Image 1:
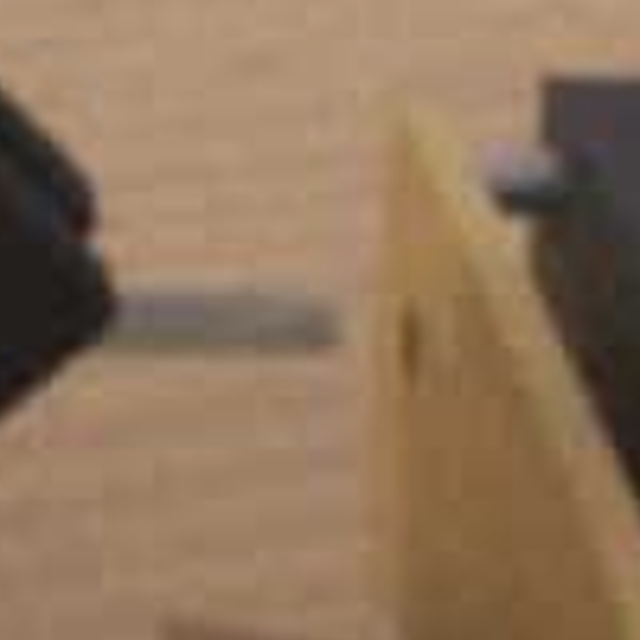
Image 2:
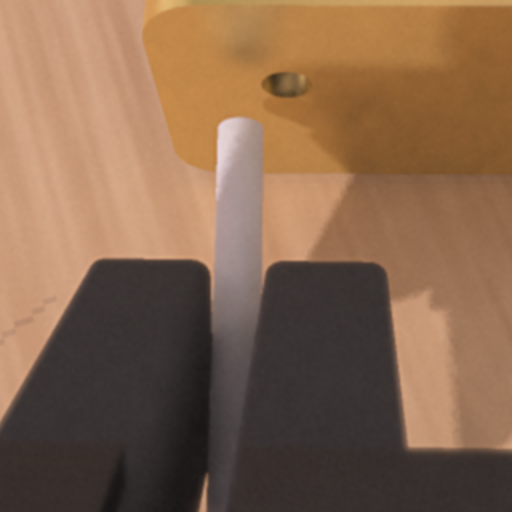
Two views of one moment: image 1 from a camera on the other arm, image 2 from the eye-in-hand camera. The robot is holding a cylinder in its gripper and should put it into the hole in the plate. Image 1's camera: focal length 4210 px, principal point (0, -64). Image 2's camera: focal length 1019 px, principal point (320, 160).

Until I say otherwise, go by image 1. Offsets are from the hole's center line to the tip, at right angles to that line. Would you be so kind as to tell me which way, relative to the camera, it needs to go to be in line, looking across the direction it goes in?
Toward the camera
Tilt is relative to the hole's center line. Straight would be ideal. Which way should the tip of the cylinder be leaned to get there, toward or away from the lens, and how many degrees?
Toward the lens, 2°
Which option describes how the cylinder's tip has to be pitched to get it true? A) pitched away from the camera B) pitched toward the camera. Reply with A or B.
B
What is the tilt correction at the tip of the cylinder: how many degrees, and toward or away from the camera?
2° toward the camera
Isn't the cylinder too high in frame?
Yes
